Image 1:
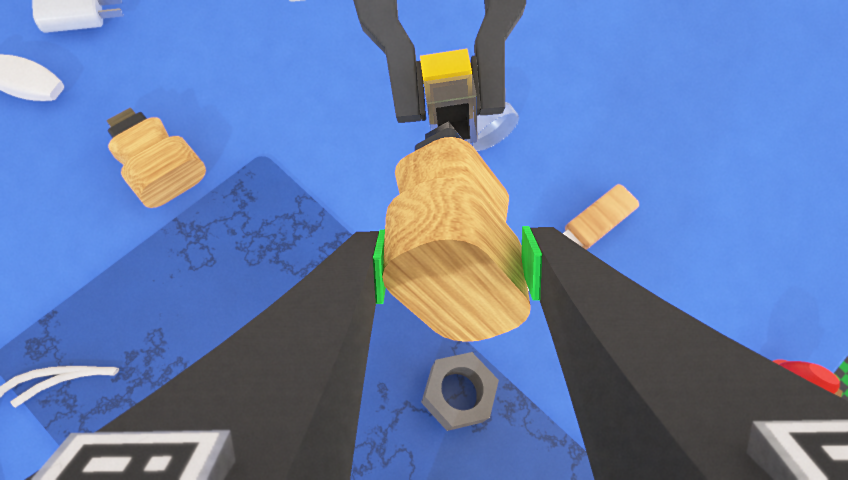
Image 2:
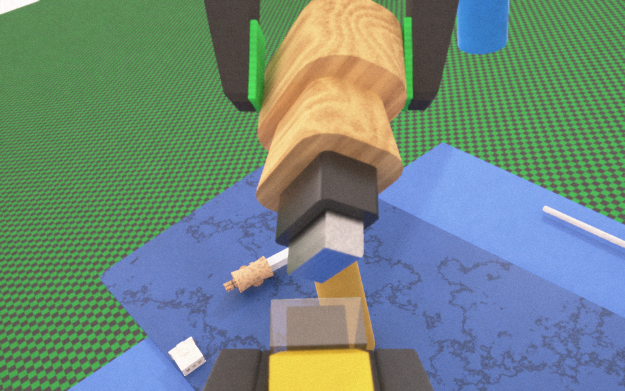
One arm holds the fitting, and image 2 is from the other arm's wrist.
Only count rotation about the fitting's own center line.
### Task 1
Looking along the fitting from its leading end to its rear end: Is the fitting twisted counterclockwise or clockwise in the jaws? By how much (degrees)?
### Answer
Clockwise, 32 degrees
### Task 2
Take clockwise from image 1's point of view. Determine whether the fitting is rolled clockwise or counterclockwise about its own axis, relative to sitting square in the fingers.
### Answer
Counterclockwise
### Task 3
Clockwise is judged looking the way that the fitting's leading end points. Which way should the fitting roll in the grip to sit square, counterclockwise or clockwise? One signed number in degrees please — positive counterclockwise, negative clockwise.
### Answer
-32
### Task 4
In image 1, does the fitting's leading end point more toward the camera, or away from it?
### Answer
Away
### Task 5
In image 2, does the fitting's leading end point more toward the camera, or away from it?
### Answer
Toward
